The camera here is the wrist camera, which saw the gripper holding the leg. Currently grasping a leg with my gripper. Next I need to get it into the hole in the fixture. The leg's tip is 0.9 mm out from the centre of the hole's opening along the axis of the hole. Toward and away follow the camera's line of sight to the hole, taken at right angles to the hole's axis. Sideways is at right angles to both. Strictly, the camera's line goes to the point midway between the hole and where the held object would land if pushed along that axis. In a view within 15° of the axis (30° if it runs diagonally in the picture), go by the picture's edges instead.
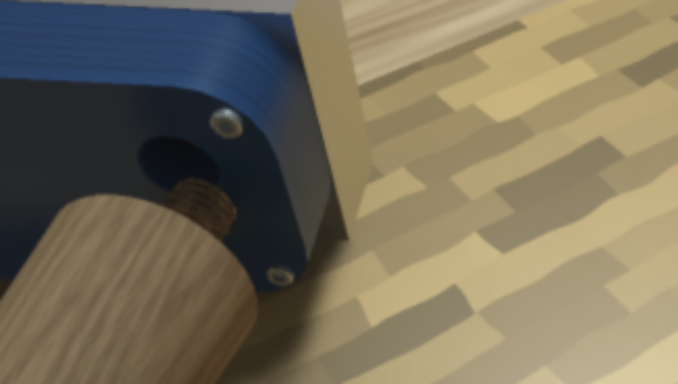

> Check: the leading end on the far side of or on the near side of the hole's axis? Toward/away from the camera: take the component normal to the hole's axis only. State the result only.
Far side
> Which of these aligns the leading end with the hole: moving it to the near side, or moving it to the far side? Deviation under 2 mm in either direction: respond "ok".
Near side
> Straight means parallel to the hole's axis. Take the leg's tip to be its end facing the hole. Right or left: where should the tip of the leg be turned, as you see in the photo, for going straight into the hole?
left
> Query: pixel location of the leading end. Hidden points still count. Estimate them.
(205, 203)
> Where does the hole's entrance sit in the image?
(179, 168)
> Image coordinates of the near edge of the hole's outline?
(190, 144)
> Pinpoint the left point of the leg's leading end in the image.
(175, 186)
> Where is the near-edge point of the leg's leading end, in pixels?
(214, 184)
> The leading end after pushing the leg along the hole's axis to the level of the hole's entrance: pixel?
(207, 199)
